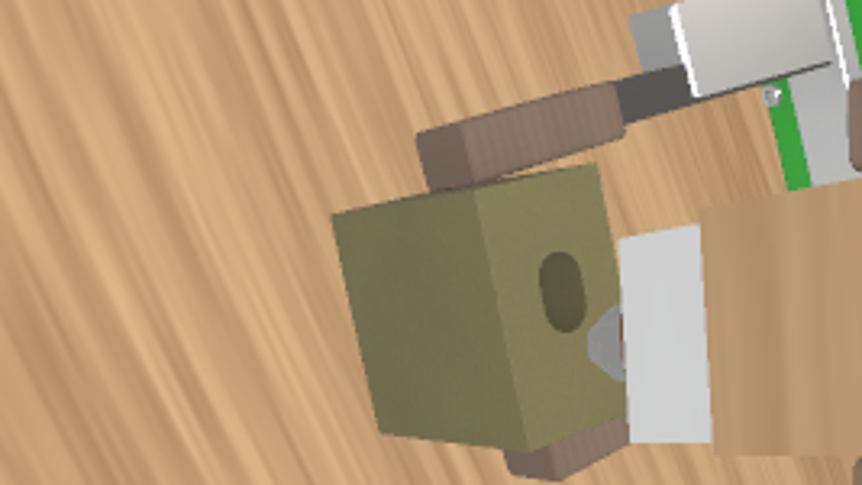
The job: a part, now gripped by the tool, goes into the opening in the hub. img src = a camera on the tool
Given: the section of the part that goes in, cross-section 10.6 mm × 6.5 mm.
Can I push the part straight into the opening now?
Not yet. Swing the part's tail end 4 degrees toward the bottom of the picture, pivoting on its tip. Roll it 13 degrees counterclockwise, as seen from its tail end. Move the part 7.7 mm toward the top of the picture. Then slide it straight in.
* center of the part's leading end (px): (596, 345)
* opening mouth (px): (563, 292)
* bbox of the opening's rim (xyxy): [538, 251, 586, 332]
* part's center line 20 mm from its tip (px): (690, 336)
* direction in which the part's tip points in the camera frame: [-0.65, 0.06, 0.75]
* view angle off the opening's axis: 38 degrees
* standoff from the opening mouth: 6.8 mm
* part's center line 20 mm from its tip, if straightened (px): (694, 346)
